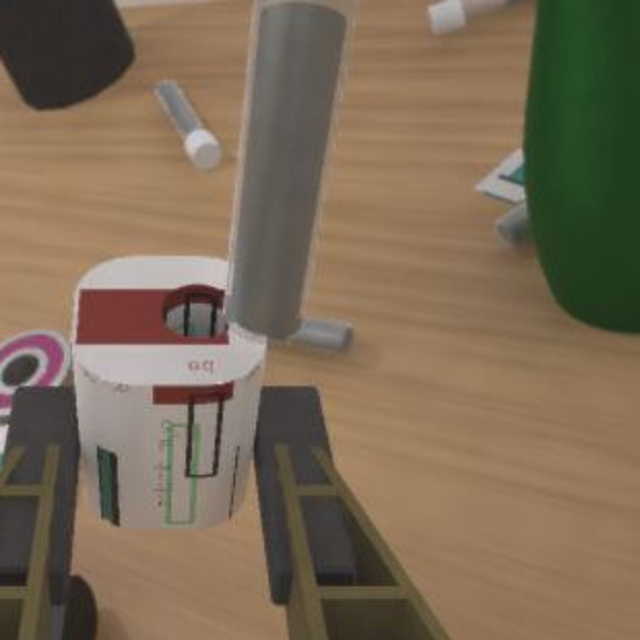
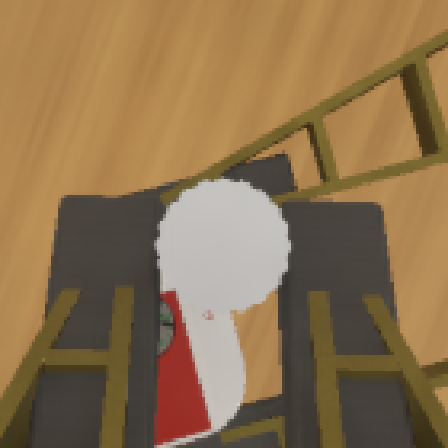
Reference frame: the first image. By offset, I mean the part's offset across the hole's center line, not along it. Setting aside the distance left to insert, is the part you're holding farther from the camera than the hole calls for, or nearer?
Nearer

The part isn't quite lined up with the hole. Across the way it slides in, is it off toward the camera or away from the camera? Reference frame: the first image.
toward

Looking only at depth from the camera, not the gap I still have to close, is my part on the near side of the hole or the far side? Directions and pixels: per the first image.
It's on the near side.

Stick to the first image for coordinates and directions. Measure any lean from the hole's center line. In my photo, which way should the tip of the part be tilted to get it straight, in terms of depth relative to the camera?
Away from the camera

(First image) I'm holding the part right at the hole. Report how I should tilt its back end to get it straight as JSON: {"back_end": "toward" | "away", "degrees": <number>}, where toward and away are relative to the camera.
{"back_end": "toward", "degrees": 7.0}

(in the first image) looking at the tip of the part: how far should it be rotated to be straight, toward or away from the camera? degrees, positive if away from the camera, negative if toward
+7.0°

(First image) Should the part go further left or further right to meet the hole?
left
